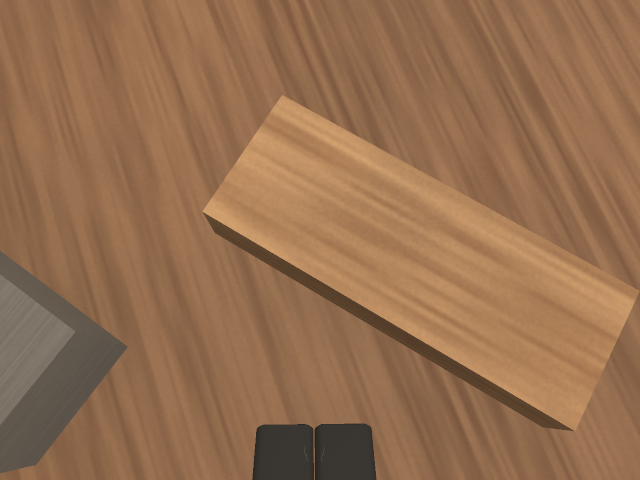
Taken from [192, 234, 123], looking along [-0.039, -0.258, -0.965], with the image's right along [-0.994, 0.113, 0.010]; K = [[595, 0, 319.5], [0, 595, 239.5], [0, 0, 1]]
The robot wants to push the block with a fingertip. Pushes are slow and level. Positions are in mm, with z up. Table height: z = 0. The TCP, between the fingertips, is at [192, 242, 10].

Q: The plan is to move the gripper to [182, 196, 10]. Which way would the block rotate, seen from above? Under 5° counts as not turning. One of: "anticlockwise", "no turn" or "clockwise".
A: clockwise

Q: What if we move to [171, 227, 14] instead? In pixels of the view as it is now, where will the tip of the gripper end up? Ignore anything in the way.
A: [422, 348]
